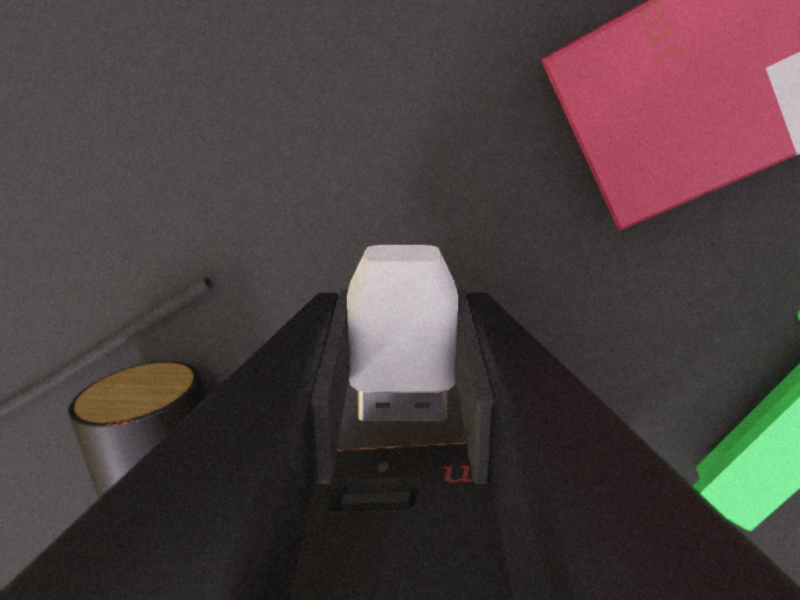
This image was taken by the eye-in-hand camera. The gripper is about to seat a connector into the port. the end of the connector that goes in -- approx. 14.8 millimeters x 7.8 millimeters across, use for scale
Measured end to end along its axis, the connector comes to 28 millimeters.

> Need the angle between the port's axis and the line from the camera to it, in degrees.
54°
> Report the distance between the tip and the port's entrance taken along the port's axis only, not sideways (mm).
10 mm
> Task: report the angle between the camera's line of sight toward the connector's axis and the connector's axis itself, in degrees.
59°
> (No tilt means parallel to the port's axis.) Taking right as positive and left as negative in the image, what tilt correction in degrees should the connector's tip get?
12°
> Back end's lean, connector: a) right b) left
a
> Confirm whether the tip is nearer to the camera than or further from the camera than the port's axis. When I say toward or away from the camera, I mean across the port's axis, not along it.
Further
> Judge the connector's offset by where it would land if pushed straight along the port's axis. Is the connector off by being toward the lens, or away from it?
Away from the lens, 6 mm.
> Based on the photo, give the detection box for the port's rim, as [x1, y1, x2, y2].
[324, 476, 422, 511]
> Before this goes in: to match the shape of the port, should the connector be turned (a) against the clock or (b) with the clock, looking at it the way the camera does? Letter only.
b
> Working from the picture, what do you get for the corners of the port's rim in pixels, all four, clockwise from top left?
(339, 480), (422, 476), (413, 509), (324, 511)
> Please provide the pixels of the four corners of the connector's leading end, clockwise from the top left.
(360, 398), (444, 398), (447, 421), (357, 421)
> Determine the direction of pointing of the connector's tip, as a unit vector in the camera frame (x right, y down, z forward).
[0.00, 0.93, 0.36]
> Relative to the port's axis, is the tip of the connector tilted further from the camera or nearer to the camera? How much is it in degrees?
Further, 3°
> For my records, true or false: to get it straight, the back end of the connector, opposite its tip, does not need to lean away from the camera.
False
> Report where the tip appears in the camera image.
(402, 409)
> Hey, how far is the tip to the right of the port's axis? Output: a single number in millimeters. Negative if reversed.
8
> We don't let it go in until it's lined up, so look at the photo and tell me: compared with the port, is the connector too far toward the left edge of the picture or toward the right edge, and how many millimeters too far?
Toward the right edge, 8 mm
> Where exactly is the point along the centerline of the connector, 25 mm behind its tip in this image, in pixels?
(402, 270)
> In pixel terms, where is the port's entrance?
(374, 493)
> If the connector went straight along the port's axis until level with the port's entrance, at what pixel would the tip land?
(415, 459)
